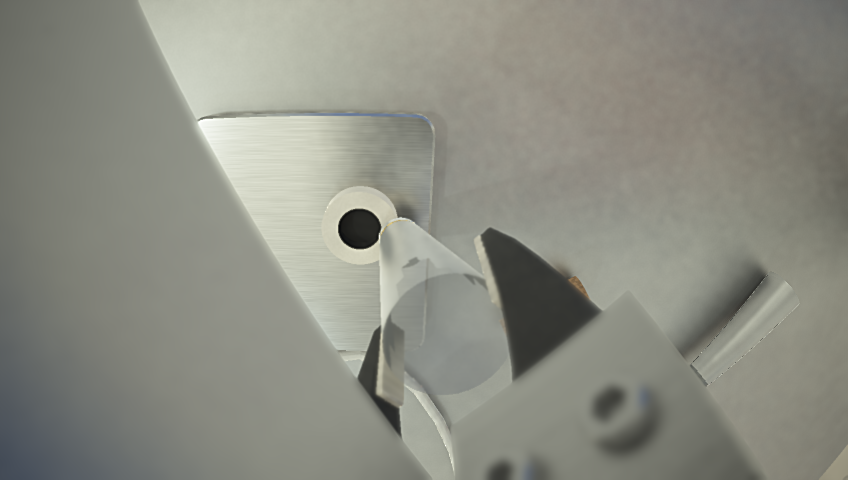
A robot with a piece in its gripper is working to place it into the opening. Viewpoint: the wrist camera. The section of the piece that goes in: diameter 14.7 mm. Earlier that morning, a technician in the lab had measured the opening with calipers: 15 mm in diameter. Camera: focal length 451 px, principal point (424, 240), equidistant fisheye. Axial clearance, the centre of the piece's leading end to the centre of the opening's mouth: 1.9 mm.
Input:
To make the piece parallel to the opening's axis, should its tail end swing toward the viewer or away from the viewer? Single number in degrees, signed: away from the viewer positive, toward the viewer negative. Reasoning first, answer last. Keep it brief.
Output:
Tip at (400, 238)
50 mm back along its center line: (426, 289)
If it were straight, that would be at (405, 314)
The difference has a component of 24.1 px toward the viewer
At about 3.69 px/mm, that's 24.1 / 3.69 = 6.5 mm
Its tail end leans asin(6.5 / 50) = 7° that way, so its tip points away from the viewer
Answer: 7
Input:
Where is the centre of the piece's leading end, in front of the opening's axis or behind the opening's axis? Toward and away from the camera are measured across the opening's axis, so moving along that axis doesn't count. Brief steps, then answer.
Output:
Tip at (400, 238), opening at (359, 229)
Gap along the axis ≈ 1.9 mm
Pushed straight in, it lands at (399, 236)
Its miss has a component of 5.1 px away from the viewer
Scale that way ≈ 2.74 px/mm
Offset = 5.1 / 2.74 = 1.9 mm
Answer: Behind
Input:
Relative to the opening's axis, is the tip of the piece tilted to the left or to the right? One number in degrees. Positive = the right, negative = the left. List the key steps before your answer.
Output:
Tip at (400, 238)
50 mm back along its center line: (426, 289)
If it were straight, that would be at (405, 314)
The difference has a component of 18.8 px to the right
At about 4.22 px/mm, that's 18.8 / 4.22 = 4.5 mm
Its tail end leans asin(4.5 / 50) = 5° that way, so its tip points to the left
Answer: -5
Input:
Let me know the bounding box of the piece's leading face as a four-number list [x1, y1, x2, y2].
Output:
[379, 218, 420, 257]
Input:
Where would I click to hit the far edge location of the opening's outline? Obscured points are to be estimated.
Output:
(358, 249)
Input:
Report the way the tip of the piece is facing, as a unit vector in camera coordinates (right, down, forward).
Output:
[-0.17, -0.24, 0.95]
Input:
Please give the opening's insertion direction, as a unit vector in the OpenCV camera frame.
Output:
[-0.07, -0.36, 0.93]
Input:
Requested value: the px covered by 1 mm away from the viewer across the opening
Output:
2.8
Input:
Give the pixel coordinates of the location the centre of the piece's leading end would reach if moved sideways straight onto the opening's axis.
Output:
(359, 231)
